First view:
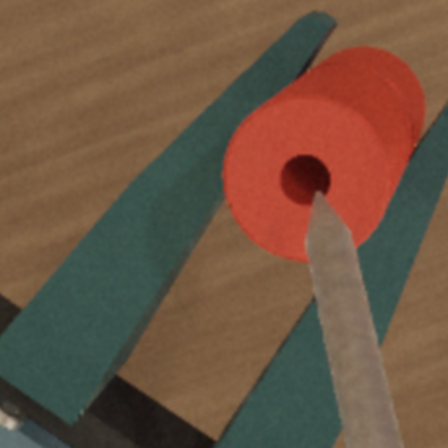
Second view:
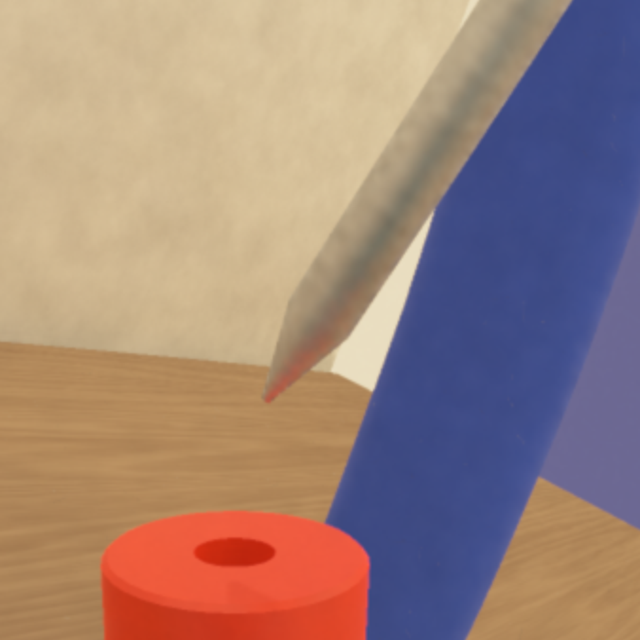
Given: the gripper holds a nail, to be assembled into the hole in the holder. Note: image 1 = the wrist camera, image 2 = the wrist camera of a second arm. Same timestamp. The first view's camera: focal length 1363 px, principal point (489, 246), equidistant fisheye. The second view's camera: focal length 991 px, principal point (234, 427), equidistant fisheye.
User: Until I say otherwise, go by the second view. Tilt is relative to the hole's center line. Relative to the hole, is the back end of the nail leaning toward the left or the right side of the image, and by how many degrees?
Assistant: Toward the right side, 29 degrees
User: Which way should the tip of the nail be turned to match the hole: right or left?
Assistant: Right
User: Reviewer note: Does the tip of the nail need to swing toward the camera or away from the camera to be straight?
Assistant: The tip needs to swing 16° toward the camera.
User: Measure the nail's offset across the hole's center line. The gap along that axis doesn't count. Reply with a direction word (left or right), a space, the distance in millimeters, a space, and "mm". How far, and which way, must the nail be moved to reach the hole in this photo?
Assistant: left 2 mm
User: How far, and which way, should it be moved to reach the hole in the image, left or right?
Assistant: 2 mm left
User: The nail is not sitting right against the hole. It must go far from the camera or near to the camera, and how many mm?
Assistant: Near to the camera, by 2 mm.
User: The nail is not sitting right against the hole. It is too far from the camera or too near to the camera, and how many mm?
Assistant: Too far from the camera, by 2 mm.
